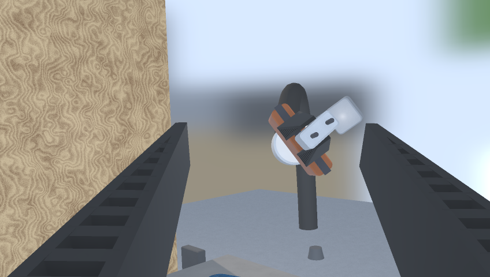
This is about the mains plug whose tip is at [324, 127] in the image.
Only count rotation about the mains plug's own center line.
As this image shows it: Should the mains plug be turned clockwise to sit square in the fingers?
Yes
